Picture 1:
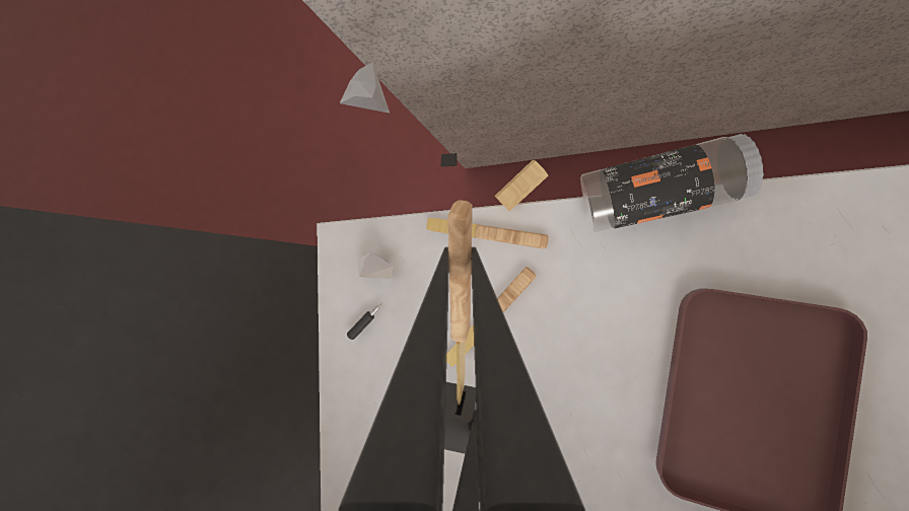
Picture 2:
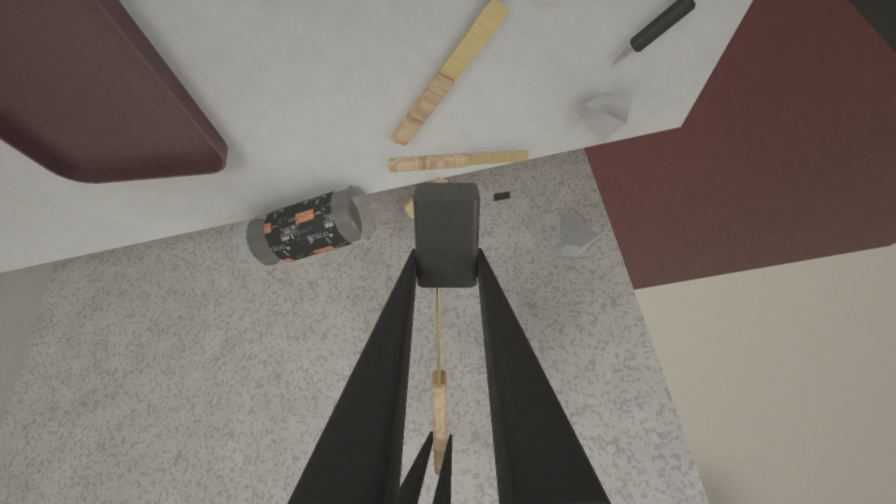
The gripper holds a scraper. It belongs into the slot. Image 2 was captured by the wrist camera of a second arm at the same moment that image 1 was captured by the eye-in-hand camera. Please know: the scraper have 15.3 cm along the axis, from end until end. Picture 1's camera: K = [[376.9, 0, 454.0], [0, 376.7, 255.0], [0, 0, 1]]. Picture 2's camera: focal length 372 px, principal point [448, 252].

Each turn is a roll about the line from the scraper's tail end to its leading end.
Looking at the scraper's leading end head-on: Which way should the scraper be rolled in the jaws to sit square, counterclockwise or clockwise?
clockwise
